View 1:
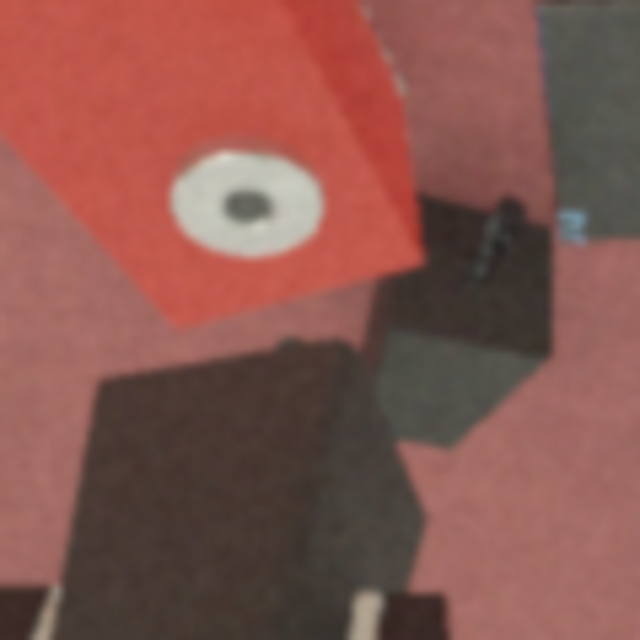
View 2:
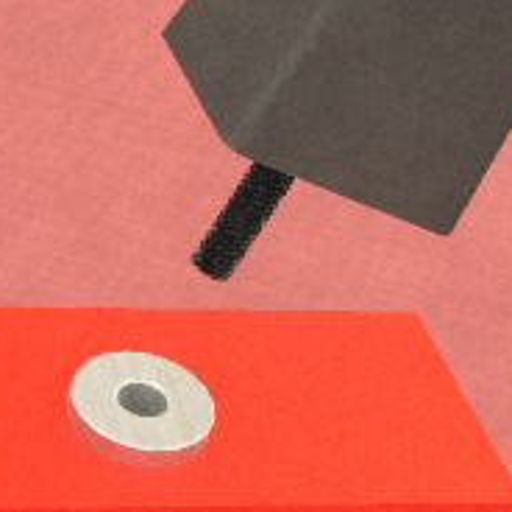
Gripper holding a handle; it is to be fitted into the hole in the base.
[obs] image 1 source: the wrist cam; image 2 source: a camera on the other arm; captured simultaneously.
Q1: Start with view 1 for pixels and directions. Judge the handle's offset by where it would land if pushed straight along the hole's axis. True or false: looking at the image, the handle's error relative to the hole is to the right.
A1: True

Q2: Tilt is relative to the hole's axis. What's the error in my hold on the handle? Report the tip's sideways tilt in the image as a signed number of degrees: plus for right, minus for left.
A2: 11°

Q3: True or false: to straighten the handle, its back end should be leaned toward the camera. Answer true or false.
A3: false

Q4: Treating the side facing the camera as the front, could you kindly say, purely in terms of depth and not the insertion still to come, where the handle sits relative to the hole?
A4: In front of it

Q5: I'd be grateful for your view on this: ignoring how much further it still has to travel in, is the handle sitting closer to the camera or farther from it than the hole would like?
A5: closer

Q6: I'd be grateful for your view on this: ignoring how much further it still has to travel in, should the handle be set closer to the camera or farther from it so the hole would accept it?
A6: farther
